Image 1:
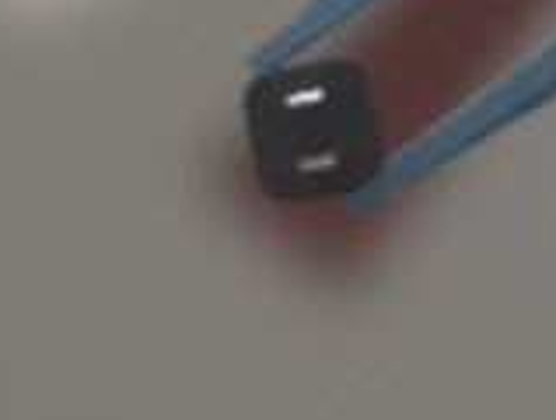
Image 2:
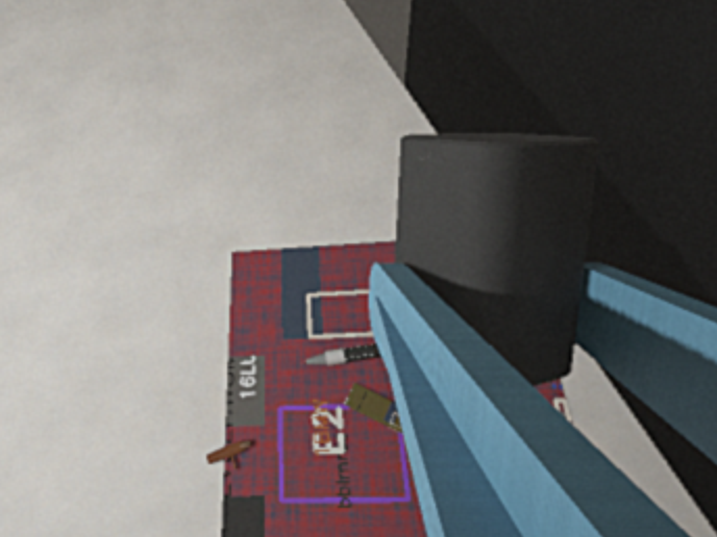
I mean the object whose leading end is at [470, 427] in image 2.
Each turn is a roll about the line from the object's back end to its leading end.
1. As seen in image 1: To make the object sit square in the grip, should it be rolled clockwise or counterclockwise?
Counterclockwise

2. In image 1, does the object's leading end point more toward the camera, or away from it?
Toward
